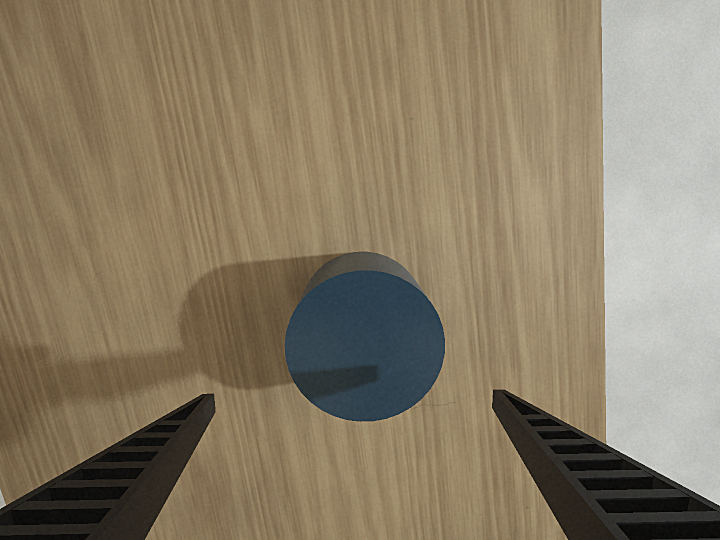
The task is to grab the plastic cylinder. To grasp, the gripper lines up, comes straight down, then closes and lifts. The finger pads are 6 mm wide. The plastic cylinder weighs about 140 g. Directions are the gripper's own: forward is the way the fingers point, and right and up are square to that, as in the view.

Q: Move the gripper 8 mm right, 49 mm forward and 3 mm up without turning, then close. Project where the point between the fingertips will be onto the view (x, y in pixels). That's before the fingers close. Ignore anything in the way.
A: (372, 335)

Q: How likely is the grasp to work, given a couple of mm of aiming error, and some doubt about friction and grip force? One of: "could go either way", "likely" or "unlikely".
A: likely

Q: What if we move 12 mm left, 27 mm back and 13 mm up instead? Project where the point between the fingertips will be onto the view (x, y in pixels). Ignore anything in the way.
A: (306, 411)

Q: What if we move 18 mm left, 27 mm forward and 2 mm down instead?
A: (308, 369)

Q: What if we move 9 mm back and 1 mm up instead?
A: (354, 412)

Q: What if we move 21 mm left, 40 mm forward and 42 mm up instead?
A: (301, 252)

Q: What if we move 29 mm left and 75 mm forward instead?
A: (295, 324)

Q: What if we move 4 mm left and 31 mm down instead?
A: (342, 485)

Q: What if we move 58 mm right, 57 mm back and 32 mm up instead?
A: (705, 395)

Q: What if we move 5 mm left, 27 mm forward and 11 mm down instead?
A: (341, 390)
